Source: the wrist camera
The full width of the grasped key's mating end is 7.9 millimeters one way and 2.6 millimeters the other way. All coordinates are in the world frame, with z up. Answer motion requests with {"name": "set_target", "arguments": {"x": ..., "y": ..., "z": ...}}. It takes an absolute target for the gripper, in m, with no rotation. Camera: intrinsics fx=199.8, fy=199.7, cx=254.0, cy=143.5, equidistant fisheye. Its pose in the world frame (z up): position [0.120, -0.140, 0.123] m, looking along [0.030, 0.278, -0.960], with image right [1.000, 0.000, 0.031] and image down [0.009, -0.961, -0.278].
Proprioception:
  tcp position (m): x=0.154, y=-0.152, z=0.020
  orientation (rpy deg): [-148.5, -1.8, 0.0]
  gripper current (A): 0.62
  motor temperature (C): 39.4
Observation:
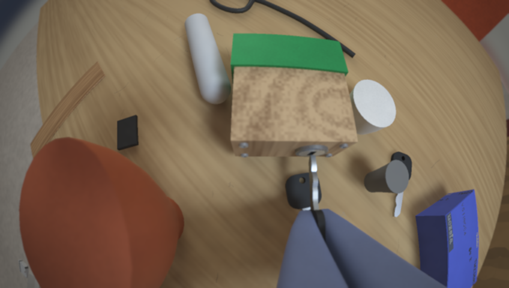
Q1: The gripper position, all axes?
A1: x=0.154, y=-0.152, z=0.020
